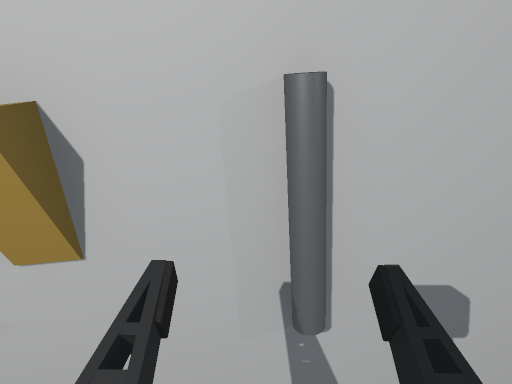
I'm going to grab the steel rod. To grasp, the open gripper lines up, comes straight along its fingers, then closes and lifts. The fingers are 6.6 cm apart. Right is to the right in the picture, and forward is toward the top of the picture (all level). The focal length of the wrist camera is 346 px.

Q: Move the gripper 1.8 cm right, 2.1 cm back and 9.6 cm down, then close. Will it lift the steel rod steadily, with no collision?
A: Yes
